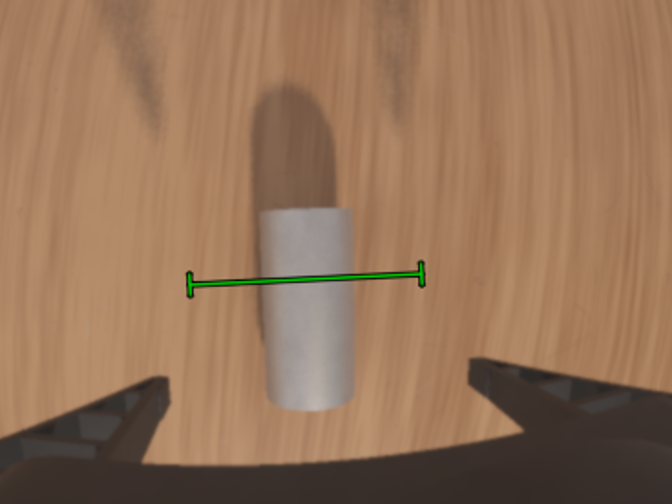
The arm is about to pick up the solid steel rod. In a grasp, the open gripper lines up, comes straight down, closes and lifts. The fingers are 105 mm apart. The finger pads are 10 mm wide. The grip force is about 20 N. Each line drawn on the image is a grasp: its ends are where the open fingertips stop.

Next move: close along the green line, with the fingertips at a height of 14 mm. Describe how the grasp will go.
It's held firmly, and lifts cleanly.
